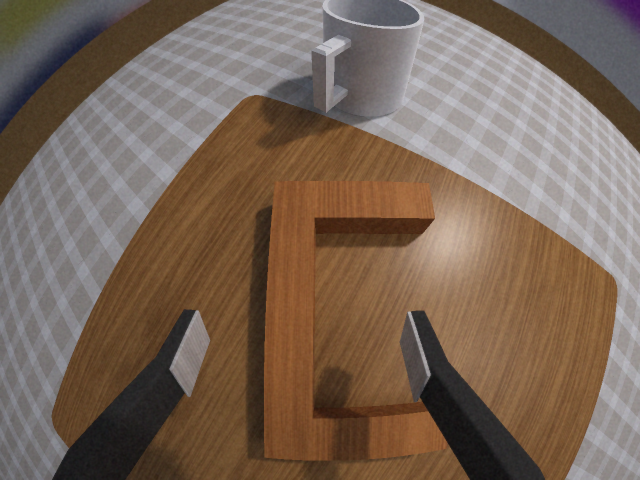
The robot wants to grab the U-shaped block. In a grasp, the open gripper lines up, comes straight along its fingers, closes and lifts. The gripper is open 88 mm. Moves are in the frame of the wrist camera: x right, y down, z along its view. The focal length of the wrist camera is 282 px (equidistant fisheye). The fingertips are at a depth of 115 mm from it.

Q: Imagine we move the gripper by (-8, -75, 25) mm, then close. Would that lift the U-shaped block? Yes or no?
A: No
